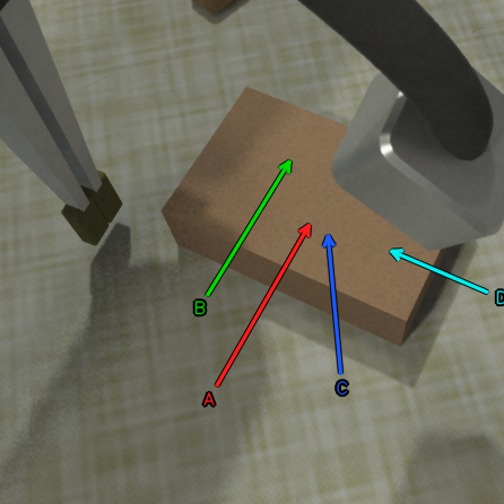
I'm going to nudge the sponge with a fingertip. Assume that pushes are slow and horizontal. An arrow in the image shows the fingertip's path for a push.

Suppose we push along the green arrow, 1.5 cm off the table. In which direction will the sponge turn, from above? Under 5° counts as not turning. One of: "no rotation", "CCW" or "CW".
CW
